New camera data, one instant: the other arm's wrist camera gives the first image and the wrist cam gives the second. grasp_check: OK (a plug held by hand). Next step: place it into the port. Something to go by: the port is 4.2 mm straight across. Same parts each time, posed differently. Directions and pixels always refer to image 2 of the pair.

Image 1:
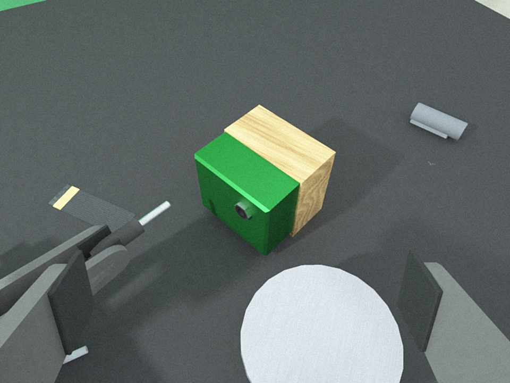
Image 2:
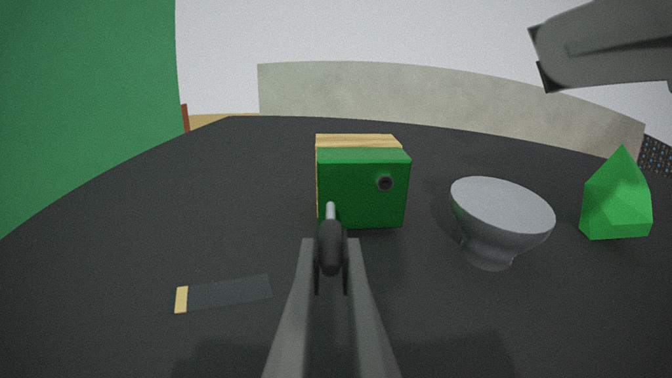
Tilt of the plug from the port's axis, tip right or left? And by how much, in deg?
right, 2.1 degrees

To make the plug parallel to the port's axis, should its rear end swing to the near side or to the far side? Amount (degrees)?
far side, 0.7 degrees

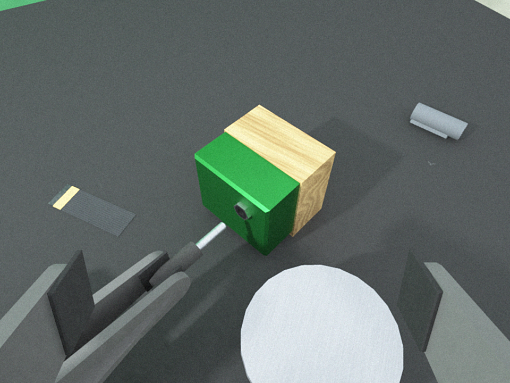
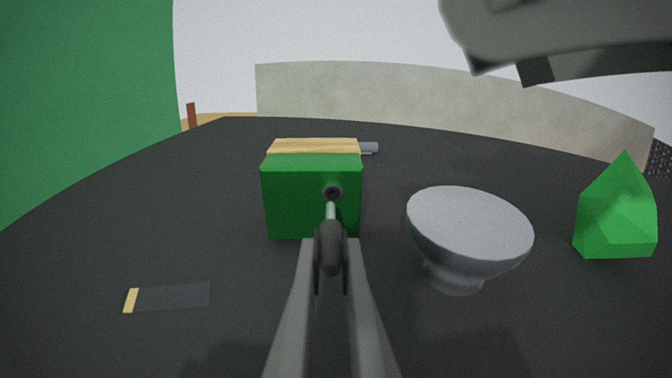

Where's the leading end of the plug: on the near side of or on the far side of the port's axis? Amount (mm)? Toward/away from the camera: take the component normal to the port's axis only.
far side, 0.5 mm

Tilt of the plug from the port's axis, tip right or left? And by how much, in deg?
0.0 degrees

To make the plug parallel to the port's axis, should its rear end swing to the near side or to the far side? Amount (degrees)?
0.0 degrees

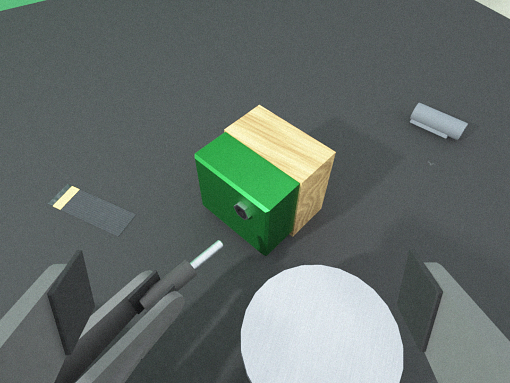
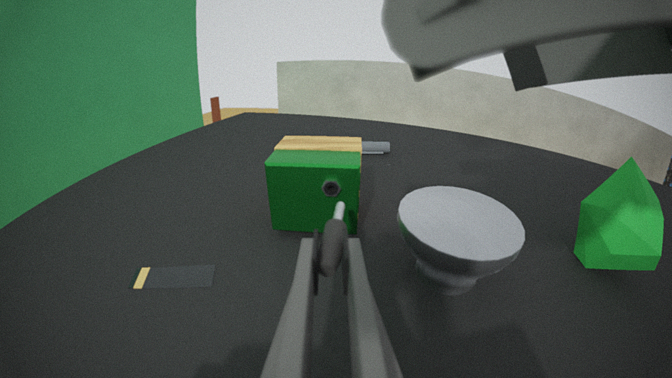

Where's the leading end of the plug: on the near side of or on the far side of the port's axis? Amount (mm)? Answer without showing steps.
near side, 2.5 mm

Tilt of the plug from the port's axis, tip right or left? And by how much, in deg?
right, 2.7 degrees

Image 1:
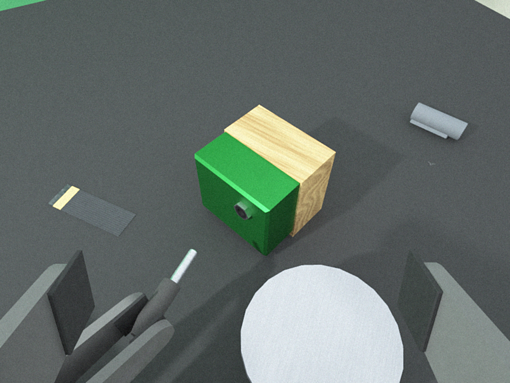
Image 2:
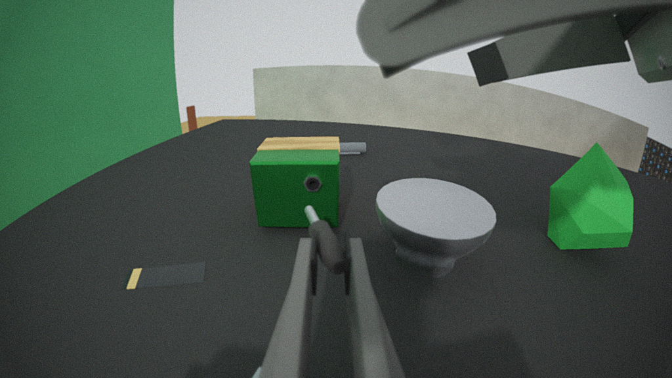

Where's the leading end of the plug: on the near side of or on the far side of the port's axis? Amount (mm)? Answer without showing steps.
near side, 1.4 mm

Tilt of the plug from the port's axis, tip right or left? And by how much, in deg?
left, 16.7 degrees

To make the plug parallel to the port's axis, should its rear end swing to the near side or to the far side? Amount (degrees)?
far side, 5.0 degrees

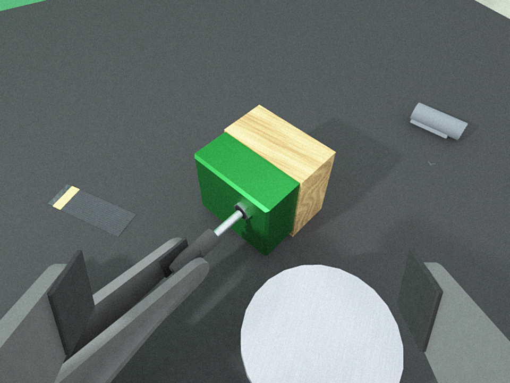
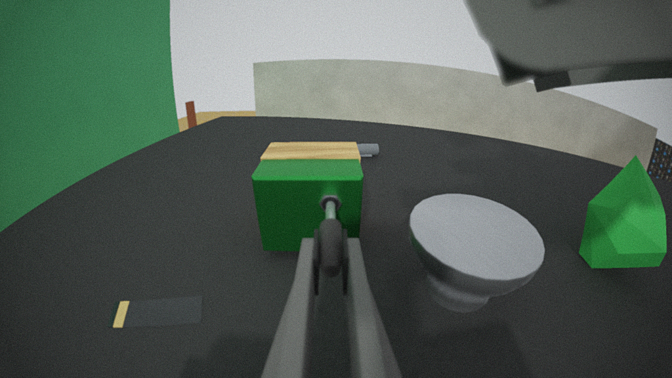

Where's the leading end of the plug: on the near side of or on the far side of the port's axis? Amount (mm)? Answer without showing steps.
0.0 mm

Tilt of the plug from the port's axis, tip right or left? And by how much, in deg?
0.0 degrees

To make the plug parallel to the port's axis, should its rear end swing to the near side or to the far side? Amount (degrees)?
near side, 0.4 degrees

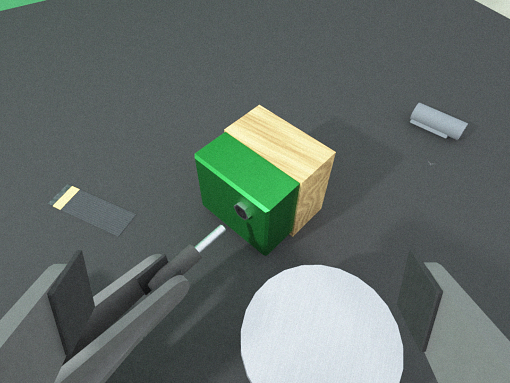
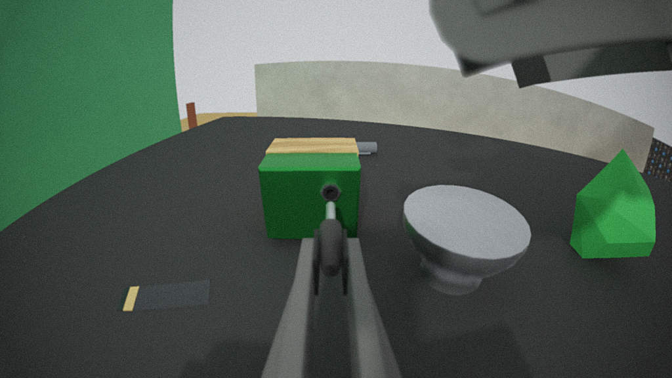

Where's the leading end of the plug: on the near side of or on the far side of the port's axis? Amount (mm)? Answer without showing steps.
far side, 0.1 mm

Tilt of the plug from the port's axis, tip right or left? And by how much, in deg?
right, 0.1 degrees

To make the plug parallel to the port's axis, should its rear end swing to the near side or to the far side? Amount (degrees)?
0.0 degrees
